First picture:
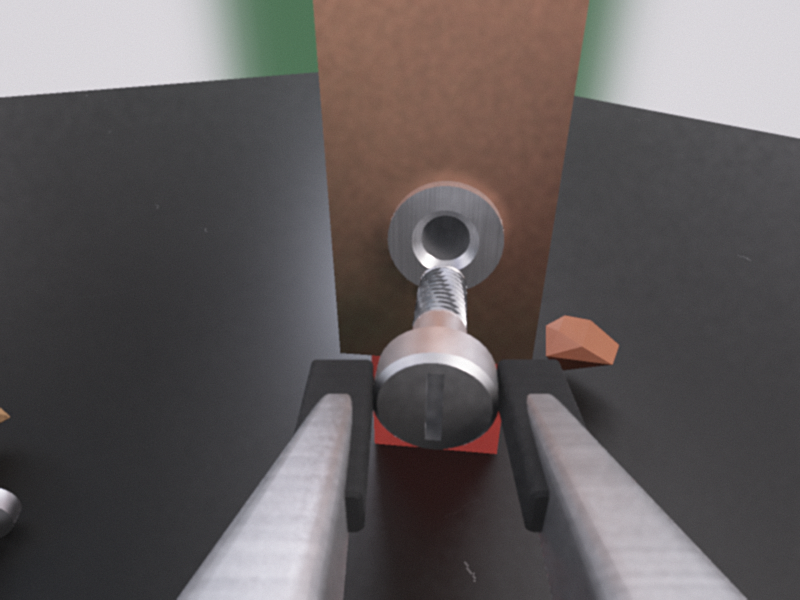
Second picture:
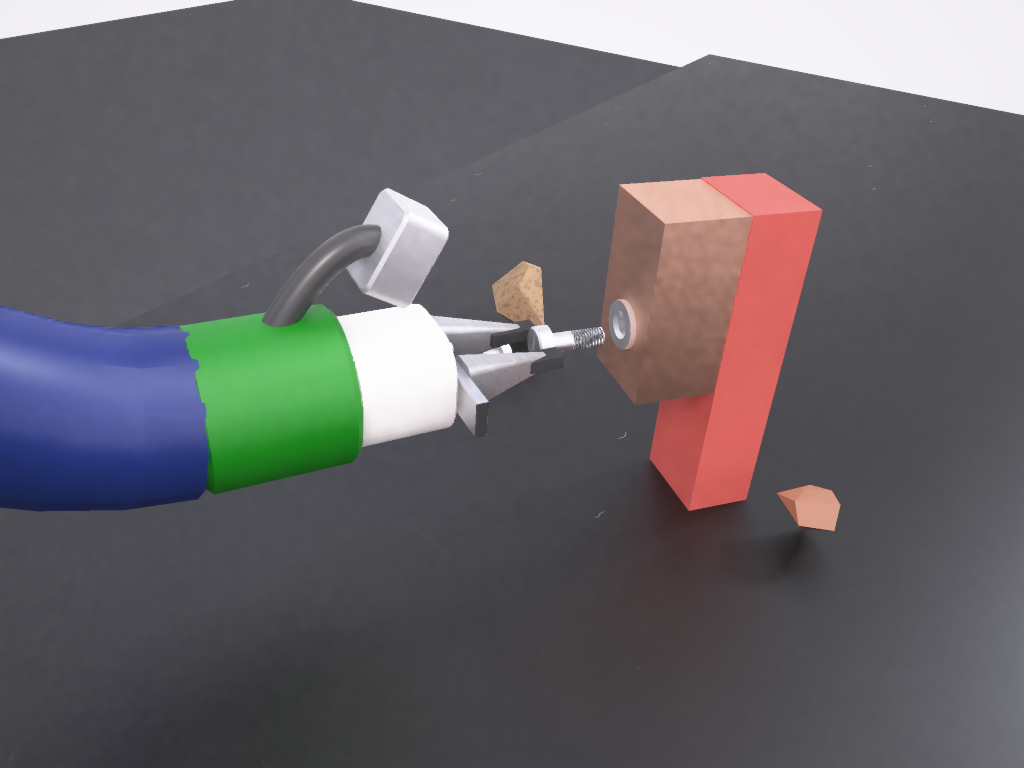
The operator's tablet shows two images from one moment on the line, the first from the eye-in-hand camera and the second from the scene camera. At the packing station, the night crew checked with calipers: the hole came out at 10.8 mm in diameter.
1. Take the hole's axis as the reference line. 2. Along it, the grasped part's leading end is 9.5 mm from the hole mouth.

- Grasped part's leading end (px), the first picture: (442, 284)
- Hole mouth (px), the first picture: (445, 242)
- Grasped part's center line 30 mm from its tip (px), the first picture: (436, 378)
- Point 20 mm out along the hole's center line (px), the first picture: (440, 287)
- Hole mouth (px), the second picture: (619, 324)
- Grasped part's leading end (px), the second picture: (601, 336)
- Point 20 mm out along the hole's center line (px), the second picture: (583, 329)
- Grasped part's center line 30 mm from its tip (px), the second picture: (546, 343)
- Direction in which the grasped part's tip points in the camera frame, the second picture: [0.94, -0.14, 0.32]
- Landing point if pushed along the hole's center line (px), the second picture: (618, 334)
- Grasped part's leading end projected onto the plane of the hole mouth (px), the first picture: (444, 264)
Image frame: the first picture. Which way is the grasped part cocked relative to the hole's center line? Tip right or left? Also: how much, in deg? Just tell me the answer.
Left, 0.9 degrees
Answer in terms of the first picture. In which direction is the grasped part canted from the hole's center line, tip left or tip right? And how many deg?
Left, 0.9 degrees
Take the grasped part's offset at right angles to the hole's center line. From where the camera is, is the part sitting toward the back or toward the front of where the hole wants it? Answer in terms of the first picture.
back
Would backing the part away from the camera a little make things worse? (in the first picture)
Yes
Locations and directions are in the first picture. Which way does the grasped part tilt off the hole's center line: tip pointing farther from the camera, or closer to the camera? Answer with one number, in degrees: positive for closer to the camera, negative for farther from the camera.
0.5
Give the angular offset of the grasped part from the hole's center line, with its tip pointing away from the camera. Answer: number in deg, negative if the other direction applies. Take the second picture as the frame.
0.4
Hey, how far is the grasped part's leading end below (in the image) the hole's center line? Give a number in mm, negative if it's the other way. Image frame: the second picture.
4.6
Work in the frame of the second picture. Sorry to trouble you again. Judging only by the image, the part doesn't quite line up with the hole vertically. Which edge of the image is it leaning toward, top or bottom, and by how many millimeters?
Bottom, 4.6 mm
